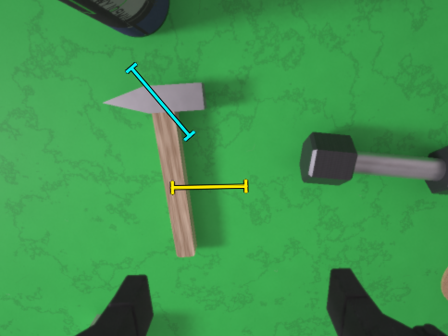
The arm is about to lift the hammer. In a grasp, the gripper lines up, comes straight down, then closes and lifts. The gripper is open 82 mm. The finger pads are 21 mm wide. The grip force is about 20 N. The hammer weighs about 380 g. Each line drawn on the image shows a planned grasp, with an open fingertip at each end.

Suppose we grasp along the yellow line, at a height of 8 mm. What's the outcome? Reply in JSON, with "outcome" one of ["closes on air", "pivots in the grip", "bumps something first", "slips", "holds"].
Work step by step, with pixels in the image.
Open fingertips: [172, 187] and [245, 186]
Way in: a finger hits the hammer at [163, 180].
Answer: {"outcome": "bumps something first"}
